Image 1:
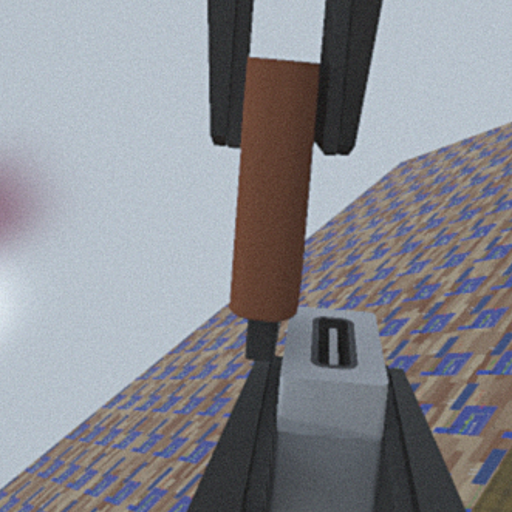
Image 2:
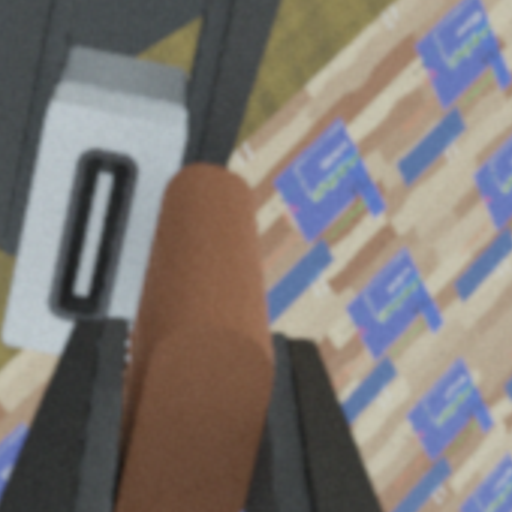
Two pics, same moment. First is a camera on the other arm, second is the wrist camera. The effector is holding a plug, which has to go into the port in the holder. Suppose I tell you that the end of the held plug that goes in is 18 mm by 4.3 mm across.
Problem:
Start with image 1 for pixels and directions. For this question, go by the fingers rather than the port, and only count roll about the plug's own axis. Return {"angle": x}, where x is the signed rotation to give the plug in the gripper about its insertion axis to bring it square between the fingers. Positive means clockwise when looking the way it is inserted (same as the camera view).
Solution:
{"angle": -7}
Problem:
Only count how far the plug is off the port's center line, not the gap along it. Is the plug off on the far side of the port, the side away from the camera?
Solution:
No
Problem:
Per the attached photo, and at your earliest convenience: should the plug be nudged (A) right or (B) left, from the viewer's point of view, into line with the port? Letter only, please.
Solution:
A
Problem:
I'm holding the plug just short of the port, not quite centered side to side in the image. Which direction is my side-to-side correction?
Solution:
Rightward.
